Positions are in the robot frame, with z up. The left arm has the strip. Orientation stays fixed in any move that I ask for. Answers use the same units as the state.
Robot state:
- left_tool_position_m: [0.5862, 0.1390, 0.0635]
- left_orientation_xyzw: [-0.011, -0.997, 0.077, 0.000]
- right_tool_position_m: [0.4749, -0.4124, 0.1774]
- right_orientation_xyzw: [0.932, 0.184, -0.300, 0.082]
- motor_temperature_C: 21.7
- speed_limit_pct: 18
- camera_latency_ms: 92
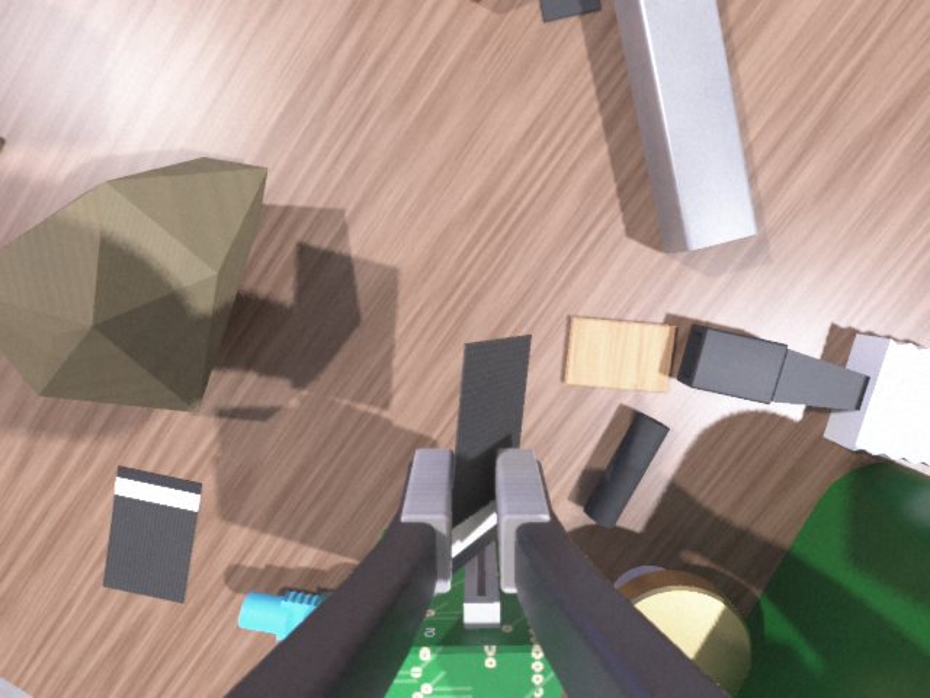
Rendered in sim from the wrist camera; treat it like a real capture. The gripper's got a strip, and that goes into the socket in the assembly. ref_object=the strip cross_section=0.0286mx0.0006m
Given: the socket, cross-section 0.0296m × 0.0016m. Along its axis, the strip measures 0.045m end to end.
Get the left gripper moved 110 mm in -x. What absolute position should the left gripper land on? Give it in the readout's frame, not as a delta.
[0.4762, 0.1390, 0.0635]
